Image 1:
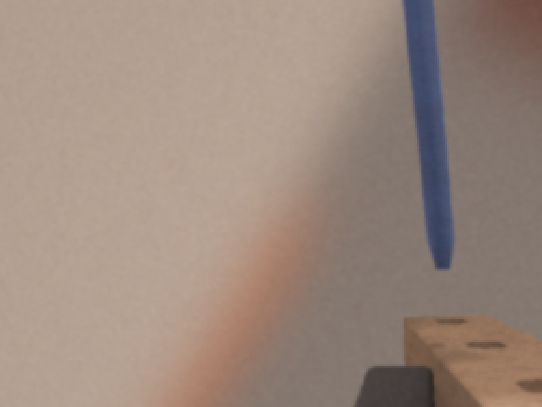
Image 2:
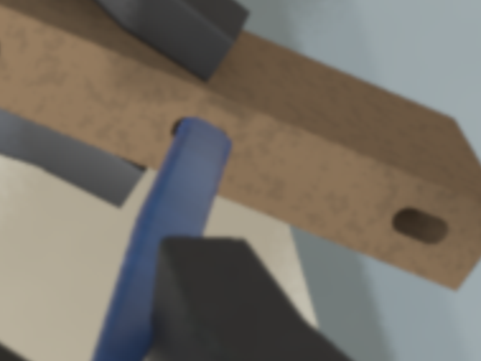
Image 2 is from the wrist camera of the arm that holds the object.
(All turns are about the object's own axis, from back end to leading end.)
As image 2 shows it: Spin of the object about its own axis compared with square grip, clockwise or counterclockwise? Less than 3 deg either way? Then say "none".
Clockwise
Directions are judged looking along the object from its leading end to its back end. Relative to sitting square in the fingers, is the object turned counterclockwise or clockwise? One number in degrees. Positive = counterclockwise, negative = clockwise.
+27
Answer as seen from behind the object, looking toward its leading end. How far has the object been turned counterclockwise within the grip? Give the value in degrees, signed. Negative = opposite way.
-27
